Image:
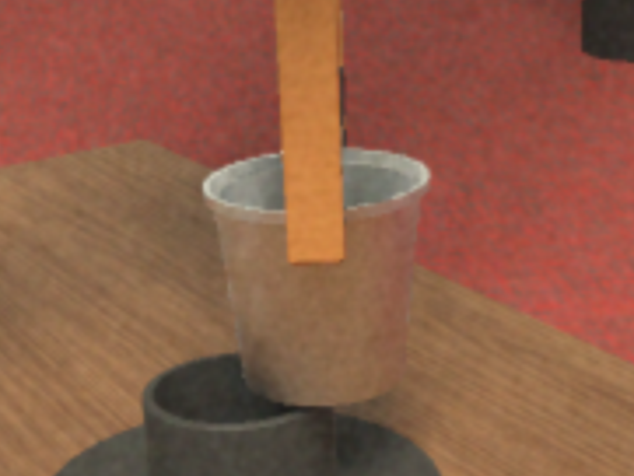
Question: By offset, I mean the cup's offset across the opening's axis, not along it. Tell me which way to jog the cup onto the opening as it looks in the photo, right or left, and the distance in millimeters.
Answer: Left, 16 millimeters
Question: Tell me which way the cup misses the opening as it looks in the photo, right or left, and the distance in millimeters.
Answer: Right, 16 millimeters
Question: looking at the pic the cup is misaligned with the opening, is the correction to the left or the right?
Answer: to the left
